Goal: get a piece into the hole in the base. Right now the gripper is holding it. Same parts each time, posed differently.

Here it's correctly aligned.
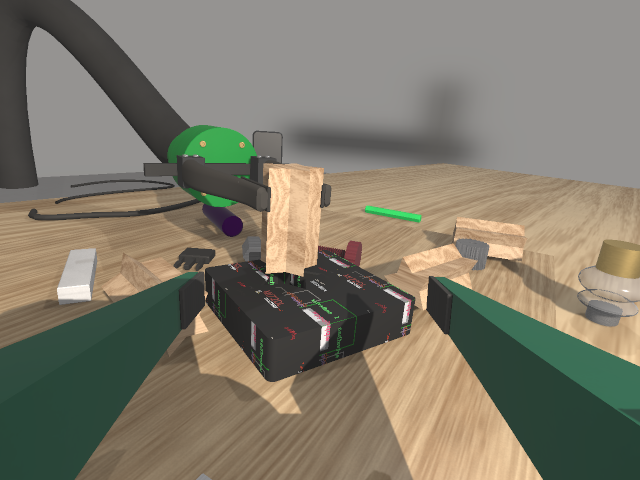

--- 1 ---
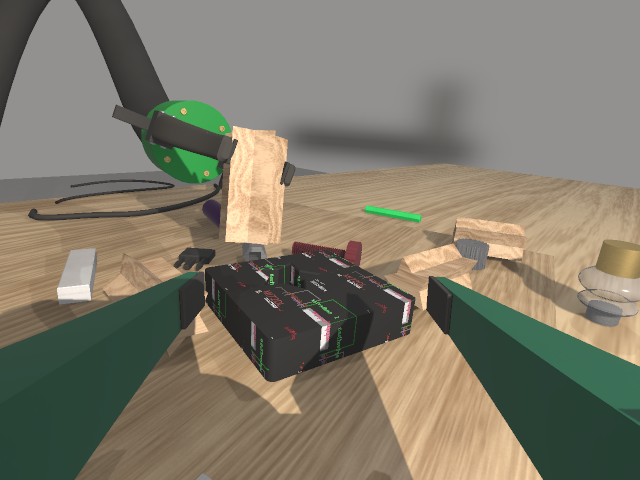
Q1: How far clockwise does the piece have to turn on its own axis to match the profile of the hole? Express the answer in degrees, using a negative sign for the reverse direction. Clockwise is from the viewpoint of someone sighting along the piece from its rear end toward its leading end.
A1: 6.6

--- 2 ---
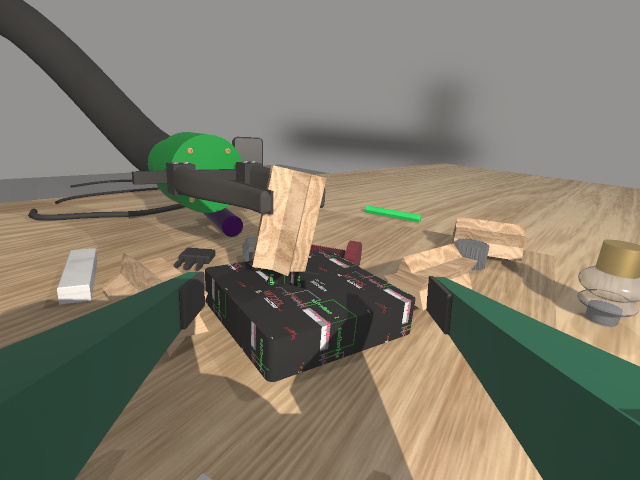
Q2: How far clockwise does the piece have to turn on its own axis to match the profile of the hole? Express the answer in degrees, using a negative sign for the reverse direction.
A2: -6.8

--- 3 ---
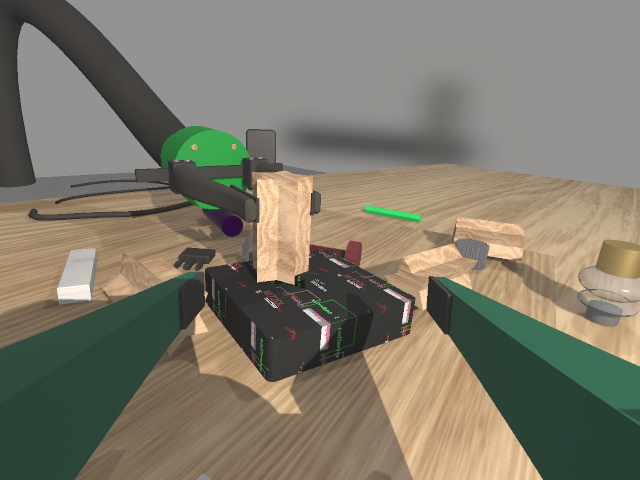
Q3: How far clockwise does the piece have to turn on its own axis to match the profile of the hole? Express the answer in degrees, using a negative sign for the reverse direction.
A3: 0.0
